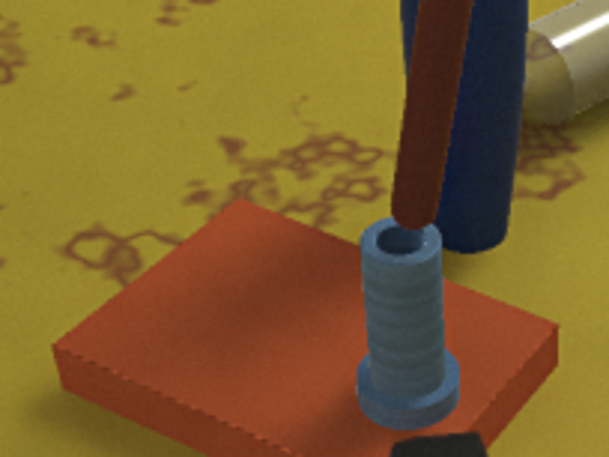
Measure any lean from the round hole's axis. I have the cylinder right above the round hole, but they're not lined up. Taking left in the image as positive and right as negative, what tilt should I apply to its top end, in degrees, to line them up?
9°

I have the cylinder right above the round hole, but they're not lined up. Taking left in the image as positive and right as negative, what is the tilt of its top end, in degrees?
-9°

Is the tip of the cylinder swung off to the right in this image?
No.

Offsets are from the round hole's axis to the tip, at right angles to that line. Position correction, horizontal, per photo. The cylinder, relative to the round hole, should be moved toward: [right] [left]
Left

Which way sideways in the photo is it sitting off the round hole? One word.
right

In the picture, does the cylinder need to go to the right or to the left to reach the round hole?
It needs to go to the left.

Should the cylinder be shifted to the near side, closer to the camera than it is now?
No

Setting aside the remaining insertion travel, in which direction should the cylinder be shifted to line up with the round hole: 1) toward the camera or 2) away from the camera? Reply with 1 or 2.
2
